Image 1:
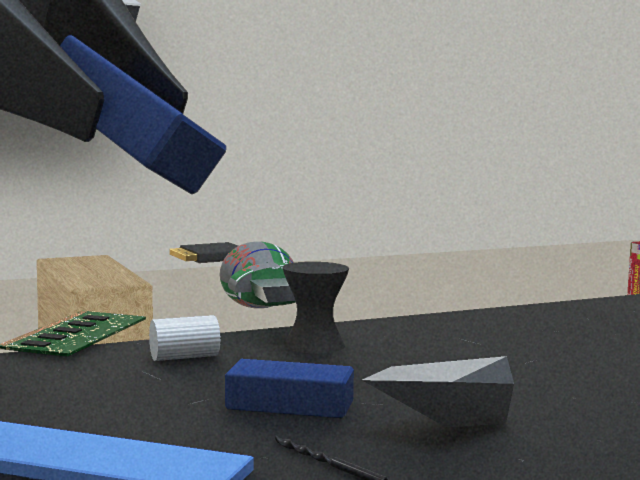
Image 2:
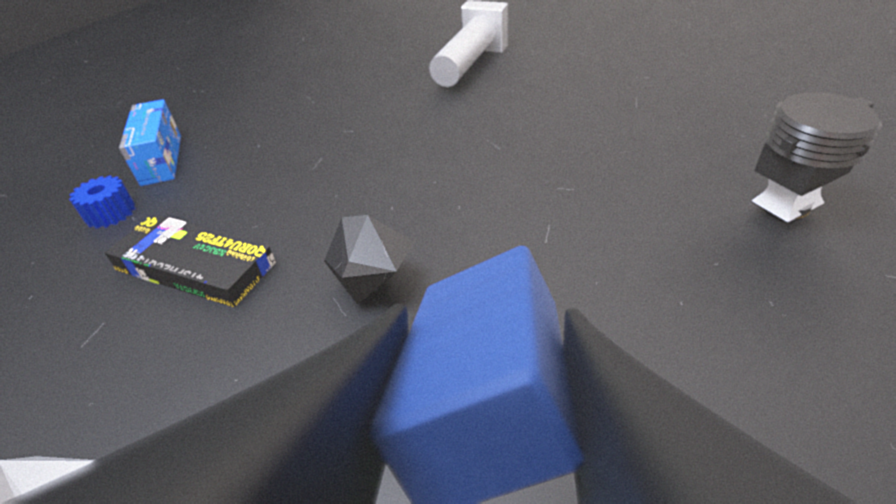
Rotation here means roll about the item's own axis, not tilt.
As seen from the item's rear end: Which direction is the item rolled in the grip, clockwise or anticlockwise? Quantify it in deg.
anticlockwise, 26 degrees
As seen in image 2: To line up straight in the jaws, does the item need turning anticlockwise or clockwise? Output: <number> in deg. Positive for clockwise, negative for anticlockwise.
26
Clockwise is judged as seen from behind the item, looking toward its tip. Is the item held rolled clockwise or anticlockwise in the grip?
anticlockwise
